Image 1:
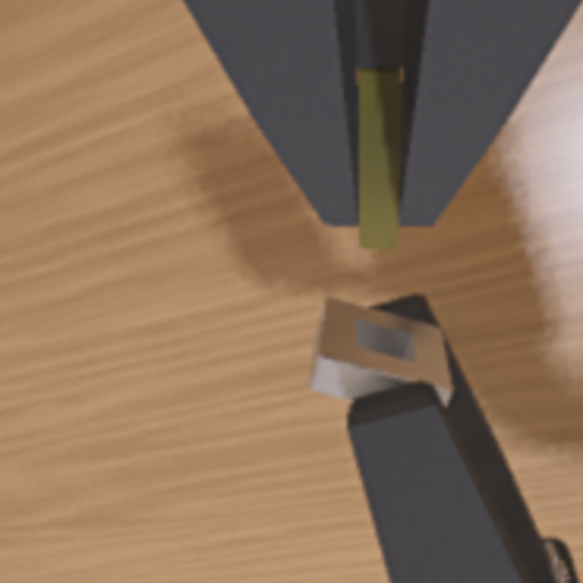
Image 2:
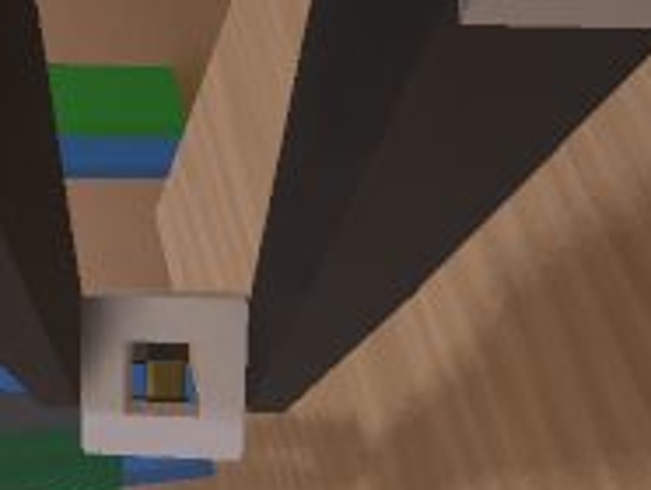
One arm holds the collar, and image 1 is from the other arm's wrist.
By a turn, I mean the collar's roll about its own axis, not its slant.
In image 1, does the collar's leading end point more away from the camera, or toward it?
Toward
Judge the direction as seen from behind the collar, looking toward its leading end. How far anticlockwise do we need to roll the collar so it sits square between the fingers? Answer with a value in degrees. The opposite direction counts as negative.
-0.9
